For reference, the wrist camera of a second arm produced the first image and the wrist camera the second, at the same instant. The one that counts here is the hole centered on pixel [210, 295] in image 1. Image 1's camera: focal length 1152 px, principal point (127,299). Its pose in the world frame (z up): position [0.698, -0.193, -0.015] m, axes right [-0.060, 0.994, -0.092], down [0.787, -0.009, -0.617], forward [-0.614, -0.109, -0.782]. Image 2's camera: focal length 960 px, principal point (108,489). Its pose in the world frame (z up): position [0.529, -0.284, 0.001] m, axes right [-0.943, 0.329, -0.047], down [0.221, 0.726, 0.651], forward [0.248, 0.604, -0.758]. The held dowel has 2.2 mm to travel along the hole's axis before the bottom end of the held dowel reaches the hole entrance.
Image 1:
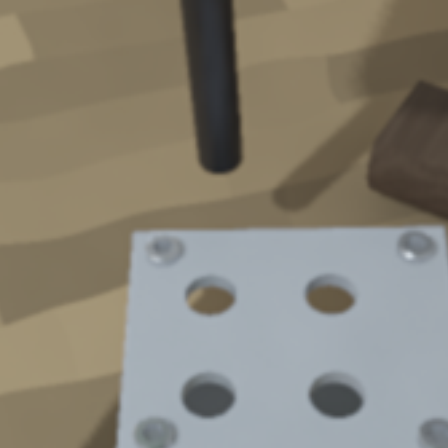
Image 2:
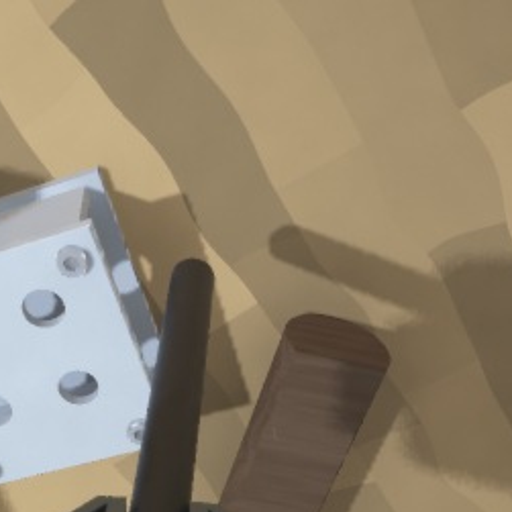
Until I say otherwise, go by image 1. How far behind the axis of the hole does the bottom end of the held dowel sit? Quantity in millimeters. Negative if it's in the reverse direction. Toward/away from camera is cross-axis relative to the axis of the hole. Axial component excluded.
30
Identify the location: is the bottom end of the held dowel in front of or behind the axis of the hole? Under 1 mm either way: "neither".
behind
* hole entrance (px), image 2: (43,308)
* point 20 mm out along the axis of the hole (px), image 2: (32,365)
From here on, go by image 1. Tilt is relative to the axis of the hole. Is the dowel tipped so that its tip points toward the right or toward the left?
Its tip points toward the right.
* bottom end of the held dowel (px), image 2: (192,278)
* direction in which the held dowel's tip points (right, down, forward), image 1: [0.12, 0.55, 0.83]
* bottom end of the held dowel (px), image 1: (220,156)
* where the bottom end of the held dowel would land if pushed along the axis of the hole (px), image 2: (192,272)
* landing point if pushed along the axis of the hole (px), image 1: (220,165)
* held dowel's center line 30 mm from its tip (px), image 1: (209,33)
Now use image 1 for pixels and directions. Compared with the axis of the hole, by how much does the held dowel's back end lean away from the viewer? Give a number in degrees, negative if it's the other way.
-4.7
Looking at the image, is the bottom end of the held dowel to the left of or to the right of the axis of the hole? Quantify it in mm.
right, 3 mm
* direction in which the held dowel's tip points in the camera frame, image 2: [0.13, -0.65, 0.75]
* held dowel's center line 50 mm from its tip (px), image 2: (169,440)
